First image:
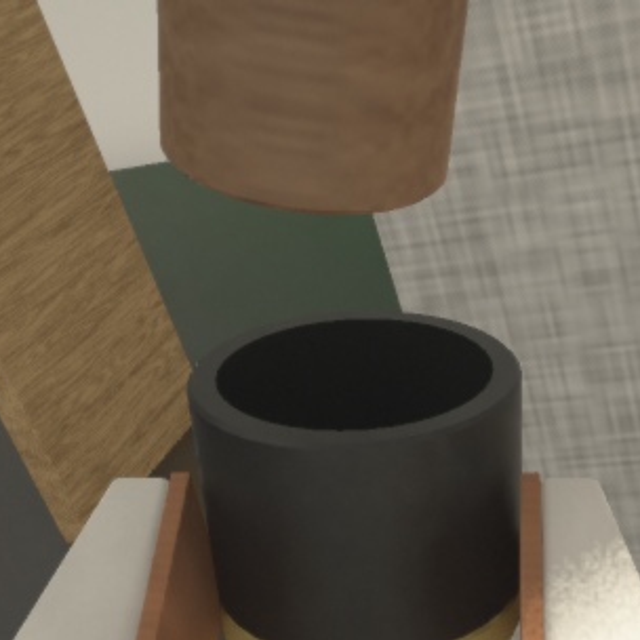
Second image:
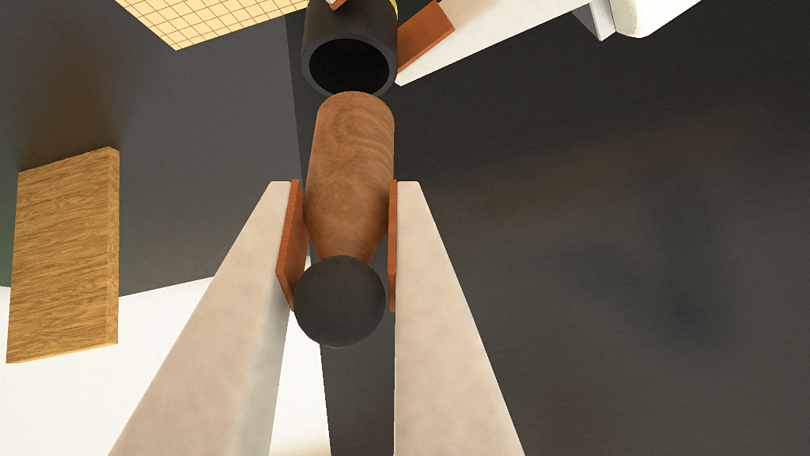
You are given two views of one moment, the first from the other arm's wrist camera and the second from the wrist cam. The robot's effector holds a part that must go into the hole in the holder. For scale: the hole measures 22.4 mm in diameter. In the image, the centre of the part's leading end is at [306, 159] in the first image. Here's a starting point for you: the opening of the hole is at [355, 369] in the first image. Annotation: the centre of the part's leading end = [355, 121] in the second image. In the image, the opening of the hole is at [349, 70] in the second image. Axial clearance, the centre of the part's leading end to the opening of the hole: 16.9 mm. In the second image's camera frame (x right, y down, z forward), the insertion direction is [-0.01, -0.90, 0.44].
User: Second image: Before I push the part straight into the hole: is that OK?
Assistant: Not yet. Tilt the part's rear end 10° away from the viewer, pivoting on its leading end. Shift the part 2.4 mm to the left and 1.0 mm toward the viewer. Then slide it straight in.
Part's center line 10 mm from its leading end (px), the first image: [314, 14]
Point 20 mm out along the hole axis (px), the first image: [336, 111]
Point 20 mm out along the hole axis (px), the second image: [346, 127]
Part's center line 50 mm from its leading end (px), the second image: [341, 286]
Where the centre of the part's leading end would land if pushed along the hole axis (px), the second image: [357, 73]
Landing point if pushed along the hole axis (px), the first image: [325, 376]
